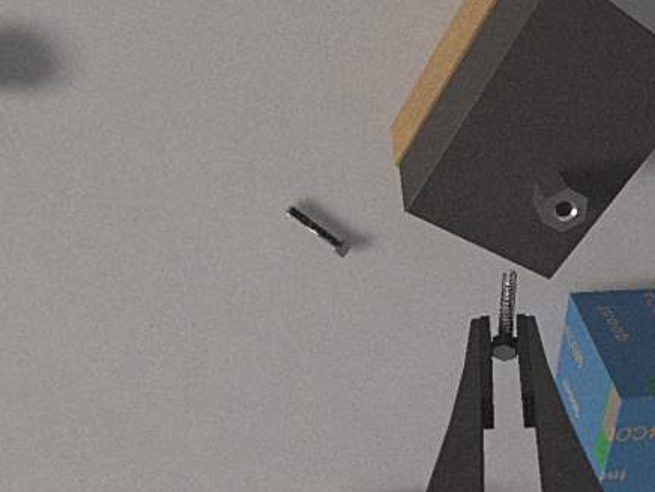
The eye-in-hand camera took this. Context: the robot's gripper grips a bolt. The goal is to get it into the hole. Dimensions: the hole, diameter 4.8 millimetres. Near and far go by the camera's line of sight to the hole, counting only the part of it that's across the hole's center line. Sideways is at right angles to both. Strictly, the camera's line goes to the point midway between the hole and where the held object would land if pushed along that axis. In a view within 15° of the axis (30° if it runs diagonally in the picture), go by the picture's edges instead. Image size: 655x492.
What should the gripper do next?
Tilt the bolt's back end 16° right, pivoting on its tip. Move the bolt 20.9 mm right and 11.4 mm to the near side. Then slide it straight in.
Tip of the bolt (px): [509, 274]
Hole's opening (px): [565, 210]
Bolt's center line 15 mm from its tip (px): [506, 312]
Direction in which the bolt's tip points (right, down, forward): [0.11, -0.63, 0.76]
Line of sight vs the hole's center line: 34°

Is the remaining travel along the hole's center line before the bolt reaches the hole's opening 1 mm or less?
Yes
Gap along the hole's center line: 0.6 mm
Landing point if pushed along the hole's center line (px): [509, 273]
